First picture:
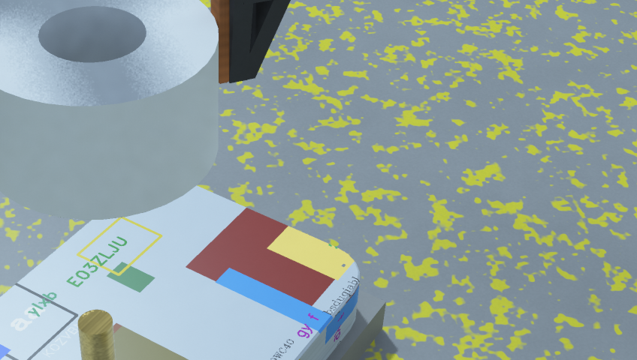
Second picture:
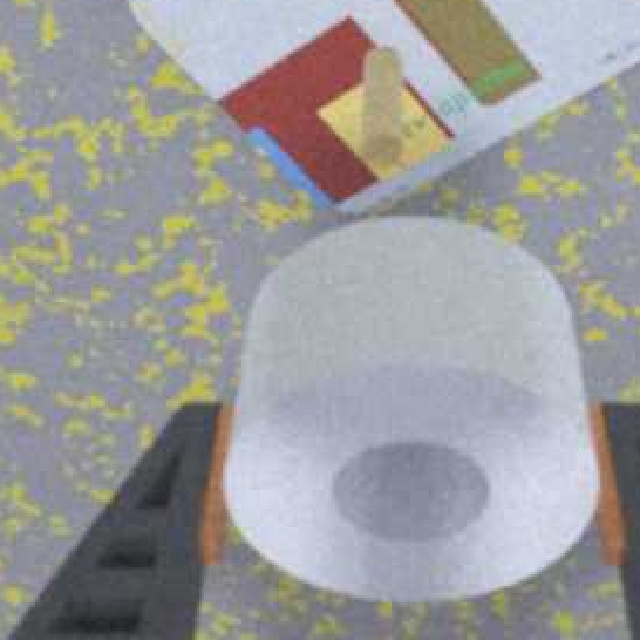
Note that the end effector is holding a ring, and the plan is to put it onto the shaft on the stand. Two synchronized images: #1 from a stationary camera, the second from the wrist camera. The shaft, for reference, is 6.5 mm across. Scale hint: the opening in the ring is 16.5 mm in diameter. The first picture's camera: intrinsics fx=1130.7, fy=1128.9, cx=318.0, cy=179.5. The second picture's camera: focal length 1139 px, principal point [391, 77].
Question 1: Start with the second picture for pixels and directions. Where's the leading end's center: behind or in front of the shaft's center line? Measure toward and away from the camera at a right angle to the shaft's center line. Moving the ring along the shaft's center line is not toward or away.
In front
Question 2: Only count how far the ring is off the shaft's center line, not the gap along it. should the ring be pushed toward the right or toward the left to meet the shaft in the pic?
toward the left
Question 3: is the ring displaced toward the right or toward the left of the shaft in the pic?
toward the right
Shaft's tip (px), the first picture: [95, 321]
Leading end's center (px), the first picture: [101, 144]
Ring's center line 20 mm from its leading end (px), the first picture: [93, 42]
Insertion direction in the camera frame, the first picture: [-0.06, 0.77, 0.63]
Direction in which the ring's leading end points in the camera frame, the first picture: [-0.06, 0.78, 0.63]
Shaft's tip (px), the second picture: [381, 151]
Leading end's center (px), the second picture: [410, 339]
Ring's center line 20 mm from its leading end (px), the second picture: [411, 479]
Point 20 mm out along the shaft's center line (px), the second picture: [378, 240]
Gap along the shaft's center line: 40 mm
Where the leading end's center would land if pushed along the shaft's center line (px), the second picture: [409, 142]
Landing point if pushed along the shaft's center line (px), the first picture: [114, 310]
